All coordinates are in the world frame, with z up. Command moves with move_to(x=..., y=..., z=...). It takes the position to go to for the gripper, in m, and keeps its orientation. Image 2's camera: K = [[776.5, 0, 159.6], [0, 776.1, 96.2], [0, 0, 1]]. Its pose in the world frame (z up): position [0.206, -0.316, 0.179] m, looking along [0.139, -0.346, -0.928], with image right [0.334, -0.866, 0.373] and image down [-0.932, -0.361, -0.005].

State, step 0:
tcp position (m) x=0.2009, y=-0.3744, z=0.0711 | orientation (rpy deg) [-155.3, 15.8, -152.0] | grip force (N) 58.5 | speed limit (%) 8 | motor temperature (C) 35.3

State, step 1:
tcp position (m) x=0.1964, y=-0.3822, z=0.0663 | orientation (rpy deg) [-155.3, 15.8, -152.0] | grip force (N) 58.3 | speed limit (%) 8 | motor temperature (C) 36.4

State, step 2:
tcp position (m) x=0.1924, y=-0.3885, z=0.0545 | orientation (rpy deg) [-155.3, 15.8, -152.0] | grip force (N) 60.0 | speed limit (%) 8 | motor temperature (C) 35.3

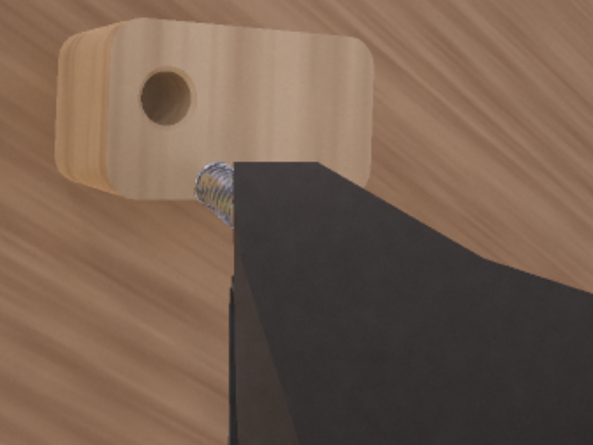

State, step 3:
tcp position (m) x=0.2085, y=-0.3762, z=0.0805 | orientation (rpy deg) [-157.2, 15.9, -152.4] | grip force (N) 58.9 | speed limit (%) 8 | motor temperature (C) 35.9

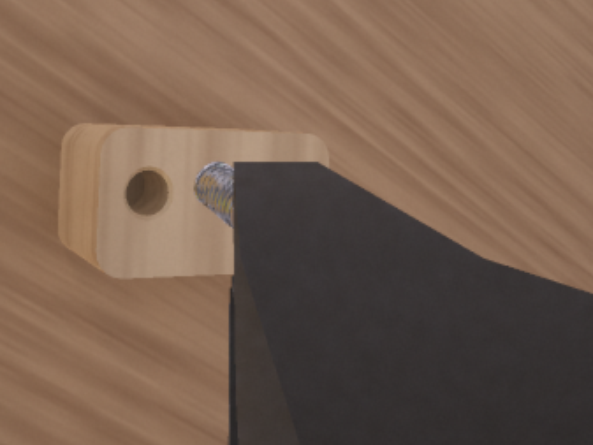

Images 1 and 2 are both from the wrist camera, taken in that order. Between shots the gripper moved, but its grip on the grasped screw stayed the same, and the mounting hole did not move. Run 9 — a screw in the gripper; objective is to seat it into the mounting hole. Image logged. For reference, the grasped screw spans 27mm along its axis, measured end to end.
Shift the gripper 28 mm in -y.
move_to(x=0.2085, y=-0.4042, z=0.0805)
